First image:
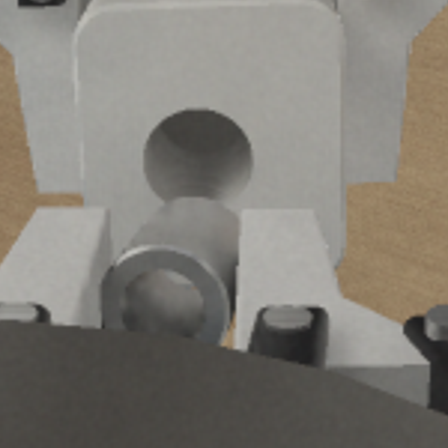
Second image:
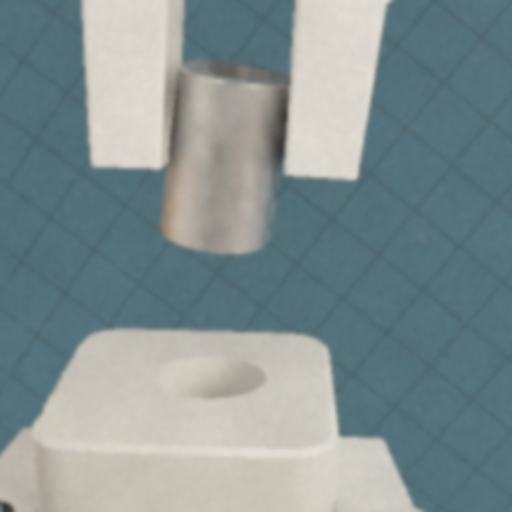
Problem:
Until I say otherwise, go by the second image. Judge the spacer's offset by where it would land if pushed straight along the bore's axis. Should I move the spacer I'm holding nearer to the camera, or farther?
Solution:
I should move it nearer.

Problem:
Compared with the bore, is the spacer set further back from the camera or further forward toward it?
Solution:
Further back

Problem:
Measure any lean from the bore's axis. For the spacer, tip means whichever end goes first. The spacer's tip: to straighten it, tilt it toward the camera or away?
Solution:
Toward, by 7.7°.

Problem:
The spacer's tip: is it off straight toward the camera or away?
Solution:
Away, by 7.7°.

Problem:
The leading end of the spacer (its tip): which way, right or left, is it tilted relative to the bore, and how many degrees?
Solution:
Left, 6.5°

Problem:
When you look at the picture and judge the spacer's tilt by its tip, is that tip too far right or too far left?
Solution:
The tip is too far left.

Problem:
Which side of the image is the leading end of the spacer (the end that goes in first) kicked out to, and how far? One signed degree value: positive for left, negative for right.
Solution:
6.5°
